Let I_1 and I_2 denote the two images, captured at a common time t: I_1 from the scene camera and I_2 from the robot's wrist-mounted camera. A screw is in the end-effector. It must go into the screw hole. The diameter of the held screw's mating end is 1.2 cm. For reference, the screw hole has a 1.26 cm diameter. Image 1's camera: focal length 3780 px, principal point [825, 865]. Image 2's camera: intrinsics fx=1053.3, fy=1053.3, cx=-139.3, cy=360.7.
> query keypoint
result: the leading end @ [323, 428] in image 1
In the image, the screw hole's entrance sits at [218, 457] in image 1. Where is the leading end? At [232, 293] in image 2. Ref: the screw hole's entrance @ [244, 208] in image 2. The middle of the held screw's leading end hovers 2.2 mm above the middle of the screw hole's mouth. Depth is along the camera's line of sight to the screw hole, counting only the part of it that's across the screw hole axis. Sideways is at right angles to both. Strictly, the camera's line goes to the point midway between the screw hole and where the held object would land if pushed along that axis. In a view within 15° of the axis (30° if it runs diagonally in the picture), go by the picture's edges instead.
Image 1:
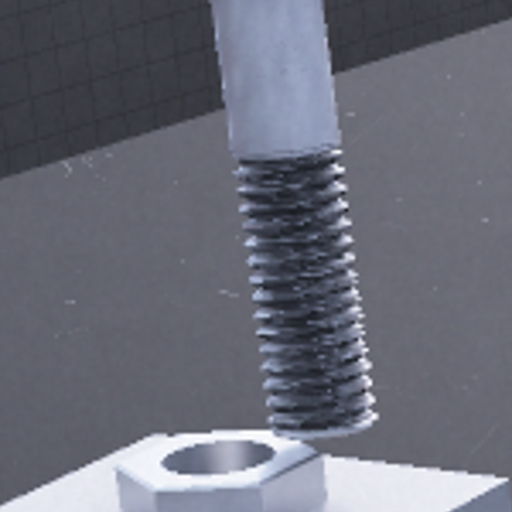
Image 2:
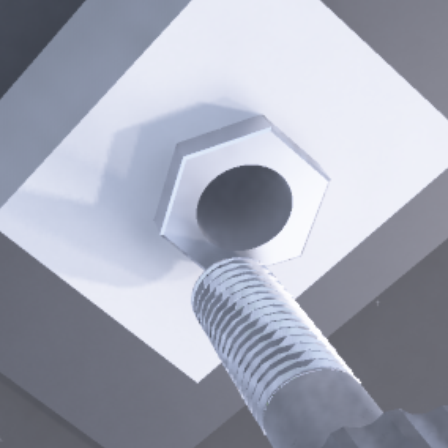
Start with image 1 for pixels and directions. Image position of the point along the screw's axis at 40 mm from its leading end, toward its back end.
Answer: [274, 60]

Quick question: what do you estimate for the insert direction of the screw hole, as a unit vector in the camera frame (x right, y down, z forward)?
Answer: [0.05, 0.91, 0.40]

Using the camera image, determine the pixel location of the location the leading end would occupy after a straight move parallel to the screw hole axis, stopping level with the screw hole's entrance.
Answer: [325, 447]

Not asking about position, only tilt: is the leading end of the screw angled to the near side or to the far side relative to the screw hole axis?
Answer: Near side

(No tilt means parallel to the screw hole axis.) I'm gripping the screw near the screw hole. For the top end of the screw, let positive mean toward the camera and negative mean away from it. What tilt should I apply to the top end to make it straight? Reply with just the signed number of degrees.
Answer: 5

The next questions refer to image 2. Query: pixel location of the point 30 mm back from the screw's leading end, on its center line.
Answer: [311, 408]

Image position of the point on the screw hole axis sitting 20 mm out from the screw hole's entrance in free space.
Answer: [281, 274]

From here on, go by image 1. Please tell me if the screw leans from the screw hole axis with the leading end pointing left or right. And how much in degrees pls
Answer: Right, 1 degree

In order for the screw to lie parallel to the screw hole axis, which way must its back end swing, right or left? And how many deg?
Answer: Right, 1 degree

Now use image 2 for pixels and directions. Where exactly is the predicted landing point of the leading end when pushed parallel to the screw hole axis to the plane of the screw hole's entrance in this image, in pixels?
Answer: [228, 286]

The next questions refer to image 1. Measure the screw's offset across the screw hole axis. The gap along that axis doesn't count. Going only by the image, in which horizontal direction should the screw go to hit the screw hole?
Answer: Leftward

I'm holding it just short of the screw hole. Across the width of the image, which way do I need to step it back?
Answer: To the left.
